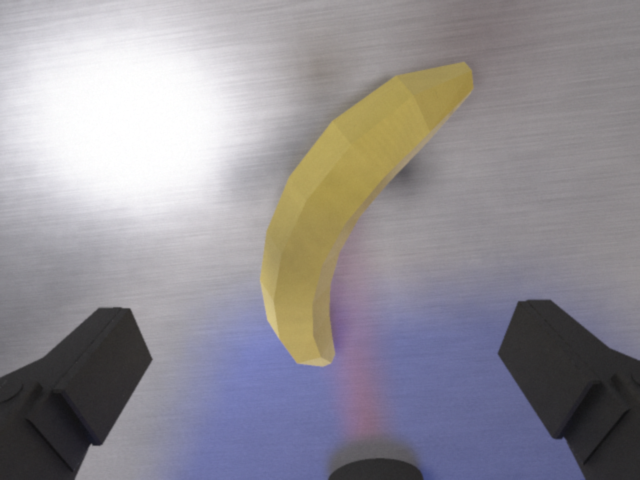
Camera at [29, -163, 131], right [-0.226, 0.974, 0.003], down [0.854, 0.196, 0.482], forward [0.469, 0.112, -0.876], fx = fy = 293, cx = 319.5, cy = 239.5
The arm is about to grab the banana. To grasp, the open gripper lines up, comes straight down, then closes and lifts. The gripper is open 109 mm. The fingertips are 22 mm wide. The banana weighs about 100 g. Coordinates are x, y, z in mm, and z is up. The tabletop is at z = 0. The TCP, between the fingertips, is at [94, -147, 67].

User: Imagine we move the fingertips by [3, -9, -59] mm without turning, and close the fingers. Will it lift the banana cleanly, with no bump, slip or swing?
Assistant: Yes.
